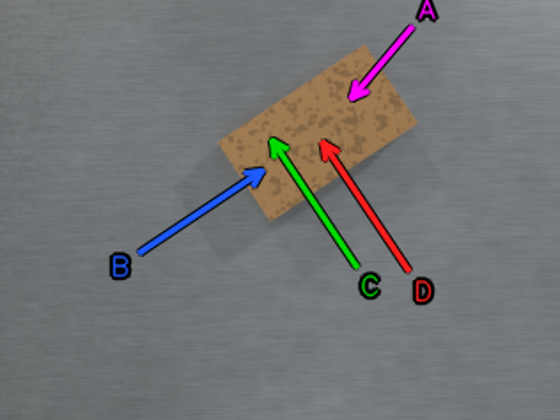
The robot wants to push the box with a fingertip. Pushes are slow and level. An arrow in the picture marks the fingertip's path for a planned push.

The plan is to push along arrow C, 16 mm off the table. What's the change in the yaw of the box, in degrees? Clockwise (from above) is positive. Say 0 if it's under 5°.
36
